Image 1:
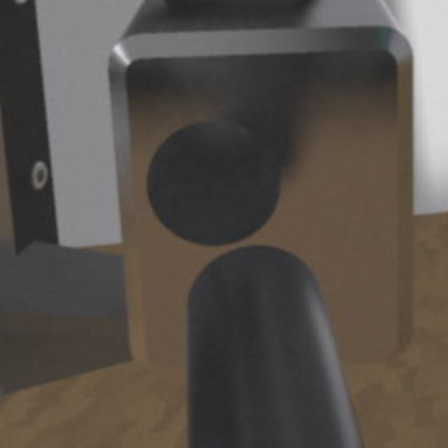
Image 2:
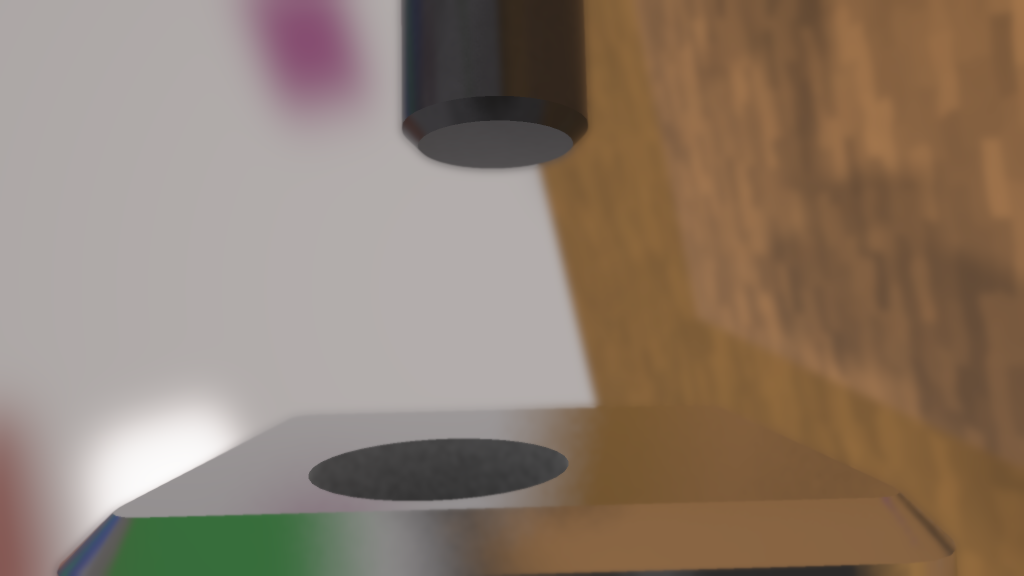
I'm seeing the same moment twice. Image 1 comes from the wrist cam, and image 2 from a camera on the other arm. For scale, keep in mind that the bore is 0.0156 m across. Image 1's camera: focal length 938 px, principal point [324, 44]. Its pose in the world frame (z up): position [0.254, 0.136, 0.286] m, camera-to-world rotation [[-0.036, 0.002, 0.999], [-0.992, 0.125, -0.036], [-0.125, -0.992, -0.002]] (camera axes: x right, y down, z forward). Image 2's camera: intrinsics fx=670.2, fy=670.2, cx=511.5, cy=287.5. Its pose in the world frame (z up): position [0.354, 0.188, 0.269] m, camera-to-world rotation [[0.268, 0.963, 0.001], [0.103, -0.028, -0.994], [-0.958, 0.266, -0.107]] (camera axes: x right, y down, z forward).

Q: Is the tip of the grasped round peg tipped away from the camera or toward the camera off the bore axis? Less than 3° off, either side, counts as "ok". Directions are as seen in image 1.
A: ok
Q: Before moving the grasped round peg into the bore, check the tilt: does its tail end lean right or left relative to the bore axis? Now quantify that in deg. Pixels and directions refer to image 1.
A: Right, 5°
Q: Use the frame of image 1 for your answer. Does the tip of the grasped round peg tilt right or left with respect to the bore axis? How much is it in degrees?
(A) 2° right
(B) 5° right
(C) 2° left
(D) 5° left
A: D
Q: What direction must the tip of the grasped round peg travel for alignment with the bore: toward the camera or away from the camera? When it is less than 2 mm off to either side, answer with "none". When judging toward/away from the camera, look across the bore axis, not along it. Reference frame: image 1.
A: Toward
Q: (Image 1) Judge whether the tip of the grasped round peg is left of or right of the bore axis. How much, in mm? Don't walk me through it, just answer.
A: Right, 5.0 mm
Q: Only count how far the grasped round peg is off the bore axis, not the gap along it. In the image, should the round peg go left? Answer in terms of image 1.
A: Yes
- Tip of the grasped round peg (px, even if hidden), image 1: [253, 301]
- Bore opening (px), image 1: [214, 184]
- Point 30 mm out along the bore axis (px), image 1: [196, 321]
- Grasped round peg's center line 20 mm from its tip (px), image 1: [273, 435]
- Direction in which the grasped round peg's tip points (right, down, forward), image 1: [-0.14, -0.24, 0.96]
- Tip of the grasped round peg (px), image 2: [495, 147]
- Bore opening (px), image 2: [441, 463]
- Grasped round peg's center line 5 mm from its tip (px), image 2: [494, 78]
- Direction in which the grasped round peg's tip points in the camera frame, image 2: [0.02, 0.99, -0.11]
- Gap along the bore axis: 20.4 mm
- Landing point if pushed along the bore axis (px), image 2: [502, 446]
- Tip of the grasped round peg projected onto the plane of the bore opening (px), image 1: [255, 212]
